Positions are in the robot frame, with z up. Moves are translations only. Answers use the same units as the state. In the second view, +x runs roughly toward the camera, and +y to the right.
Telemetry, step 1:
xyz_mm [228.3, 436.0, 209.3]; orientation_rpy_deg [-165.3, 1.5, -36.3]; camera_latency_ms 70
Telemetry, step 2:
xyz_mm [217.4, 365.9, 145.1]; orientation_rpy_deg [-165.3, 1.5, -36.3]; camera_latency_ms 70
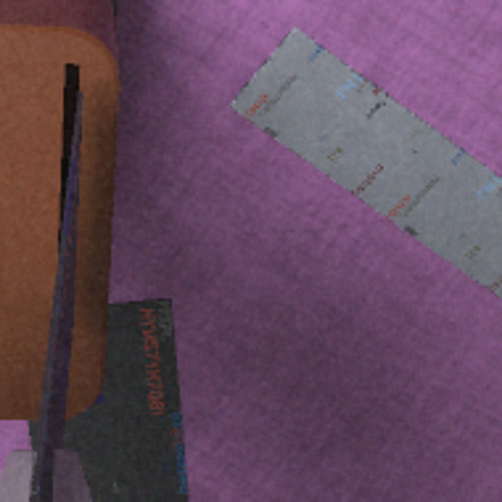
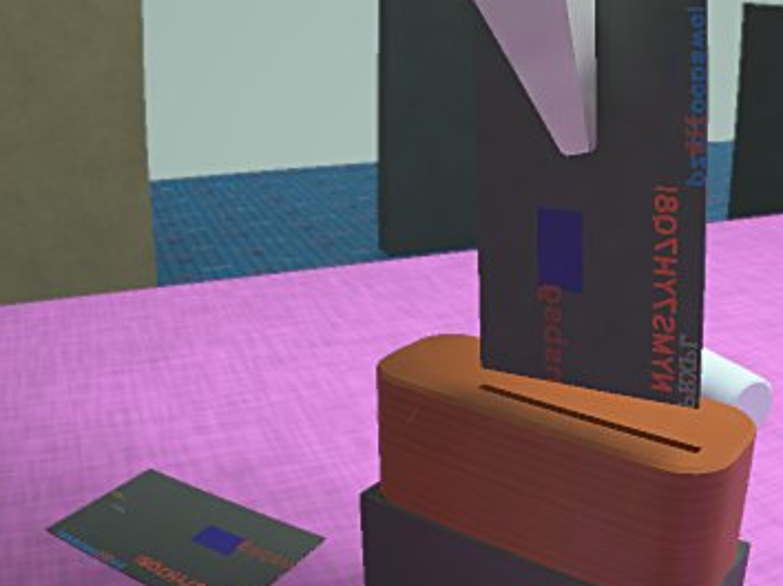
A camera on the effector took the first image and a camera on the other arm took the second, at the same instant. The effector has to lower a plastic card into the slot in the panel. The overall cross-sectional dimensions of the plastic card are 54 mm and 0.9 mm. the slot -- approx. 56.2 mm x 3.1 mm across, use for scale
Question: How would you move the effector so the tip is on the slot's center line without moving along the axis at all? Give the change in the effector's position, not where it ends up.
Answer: [-1.9, 0.7, 0.0]
